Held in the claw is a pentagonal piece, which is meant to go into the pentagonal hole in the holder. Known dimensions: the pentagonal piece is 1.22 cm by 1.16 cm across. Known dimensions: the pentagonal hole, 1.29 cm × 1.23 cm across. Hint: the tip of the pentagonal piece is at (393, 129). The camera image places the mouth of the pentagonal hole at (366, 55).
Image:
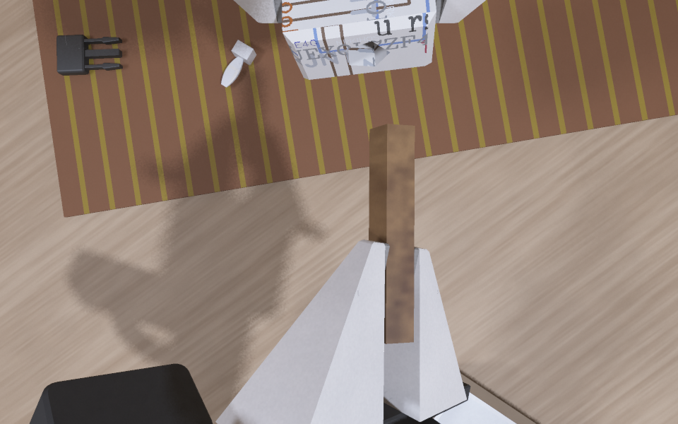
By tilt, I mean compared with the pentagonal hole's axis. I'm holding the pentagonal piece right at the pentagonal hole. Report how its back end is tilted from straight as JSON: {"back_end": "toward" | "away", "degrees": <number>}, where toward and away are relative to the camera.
{"back_end": "away", "degrees": 10}
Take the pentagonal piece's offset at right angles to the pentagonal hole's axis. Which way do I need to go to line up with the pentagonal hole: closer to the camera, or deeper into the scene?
Deeper into the scene.
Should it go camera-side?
No.
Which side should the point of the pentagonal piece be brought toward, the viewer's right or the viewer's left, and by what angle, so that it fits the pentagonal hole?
The viewer's left, 4°
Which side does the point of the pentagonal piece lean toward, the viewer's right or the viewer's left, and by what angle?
The viewer's right, 4°
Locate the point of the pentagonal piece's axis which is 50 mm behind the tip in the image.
(392, 317)
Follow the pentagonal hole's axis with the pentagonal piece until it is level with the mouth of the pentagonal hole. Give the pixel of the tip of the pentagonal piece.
(387, 48)
